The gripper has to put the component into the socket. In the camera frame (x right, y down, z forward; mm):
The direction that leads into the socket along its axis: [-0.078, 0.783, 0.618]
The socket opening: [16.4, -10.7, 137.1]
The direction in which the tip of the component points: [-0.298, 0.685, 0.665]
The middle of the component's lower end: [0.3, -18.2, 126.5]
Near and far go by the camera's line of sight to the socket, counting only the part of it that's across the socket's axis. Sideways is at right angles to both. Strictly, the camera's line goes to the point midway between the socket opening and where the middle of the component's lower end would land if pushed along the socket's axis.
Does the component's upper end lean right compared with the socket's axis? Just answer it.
yes
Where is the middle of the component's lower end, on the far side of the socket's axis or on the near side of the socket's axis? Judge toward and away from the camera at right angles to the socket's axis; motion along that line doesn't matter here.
near side
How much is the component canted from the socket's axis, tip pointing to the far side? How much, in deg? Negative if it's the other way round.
+4
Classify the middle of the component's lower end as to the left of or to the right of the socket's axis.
left
